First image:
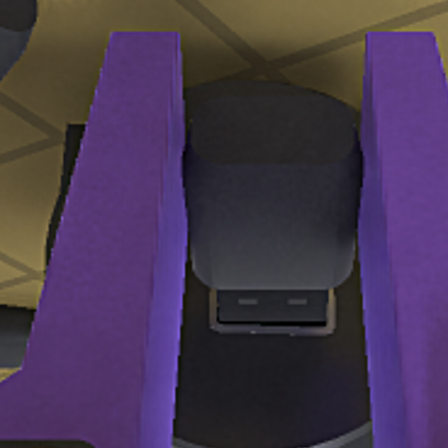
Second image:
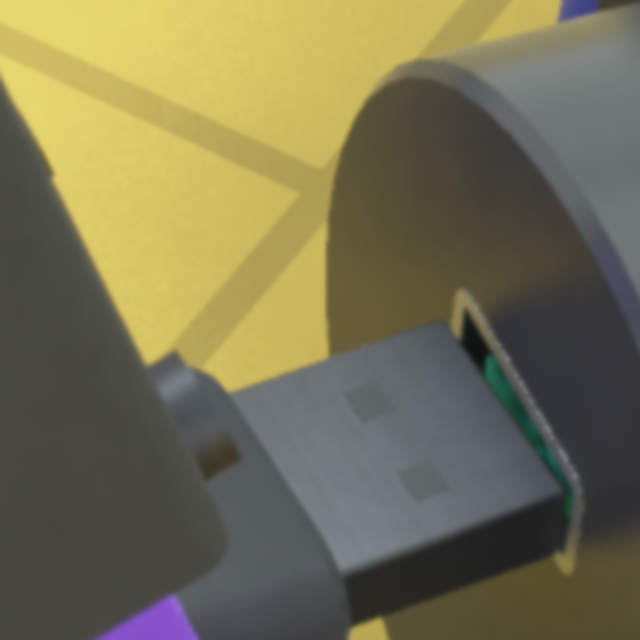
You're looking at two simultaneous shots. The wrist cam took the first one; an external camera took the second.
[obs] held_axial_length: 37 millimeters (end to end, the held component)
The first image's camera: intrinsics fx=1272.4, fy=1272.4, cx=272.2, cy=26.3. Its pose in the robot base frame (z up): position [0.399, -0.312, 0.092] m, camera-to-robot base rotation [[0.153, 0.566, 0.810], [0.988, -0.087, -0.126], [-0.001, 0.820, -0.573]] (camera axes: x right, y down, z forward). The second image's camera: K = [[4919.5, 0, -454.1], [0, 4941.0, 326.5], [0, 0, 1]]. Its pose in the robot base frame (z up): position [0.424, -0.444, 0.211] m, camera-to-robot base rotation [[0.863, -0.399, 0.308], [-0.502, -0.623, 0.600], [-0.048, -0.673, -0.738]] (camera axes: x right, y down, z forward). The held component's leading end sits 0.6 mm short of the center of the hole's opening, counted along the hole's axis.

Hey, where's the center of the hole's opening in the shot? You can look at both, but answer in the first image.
(272, 305)

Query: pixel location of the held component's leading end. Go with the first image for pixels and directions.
(272, 302)

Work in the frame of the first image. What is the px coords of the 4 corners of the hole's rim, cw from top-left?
(217, 283), (326, 287), (327, 327), (216, 324)

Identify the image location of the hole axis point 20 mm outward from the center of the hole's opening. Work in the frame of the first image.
(288, 226)

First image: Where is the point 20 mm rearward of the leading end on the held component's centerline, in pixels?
(272, 220)

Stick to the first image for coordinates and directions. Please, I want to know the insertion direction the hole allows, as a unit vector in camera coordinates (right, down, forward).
[-0.08, 0.57, 0.82]

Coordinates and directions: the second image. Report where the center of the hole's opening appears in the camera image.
(514, 430)

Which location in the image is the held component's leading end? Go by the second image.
(501, 434)

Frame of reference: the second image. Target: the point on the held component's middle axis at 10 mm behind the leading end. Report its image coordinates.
(309, 502)

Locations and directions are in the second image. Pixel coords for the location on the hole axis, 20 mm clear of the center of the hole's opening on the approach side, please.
(112, 537)

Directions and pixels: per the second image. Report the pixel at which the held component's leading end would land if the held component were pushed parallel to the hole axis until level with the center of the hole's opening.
(514, 430)

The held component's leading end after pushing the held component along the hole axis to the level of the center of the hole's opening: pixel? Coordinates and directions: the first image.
(272, 305)

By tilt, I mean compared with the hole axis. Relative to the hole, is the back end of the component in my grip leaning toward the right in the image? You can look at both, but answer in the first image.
No

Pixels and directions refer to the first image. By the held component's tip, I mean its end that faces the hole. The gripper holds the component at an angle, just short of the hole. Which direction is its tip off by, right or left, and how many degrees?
Right, 5 degrees

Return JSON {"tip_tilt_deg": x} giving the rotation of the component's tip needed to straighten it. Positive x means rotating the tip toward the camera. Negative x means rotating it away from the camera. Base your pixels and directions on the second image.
{"tip_tilt_deg": 2}

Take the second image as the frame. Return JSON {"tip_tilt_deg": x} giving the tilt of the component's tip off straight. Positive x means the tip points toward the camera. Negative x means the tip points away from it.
{"tip_tilt_deg": -2}

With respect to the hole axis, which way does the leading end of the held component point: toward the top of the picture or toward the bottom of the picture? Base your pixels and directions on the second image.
up

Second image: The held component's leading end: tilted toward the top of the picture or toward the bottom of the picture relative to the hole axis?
up
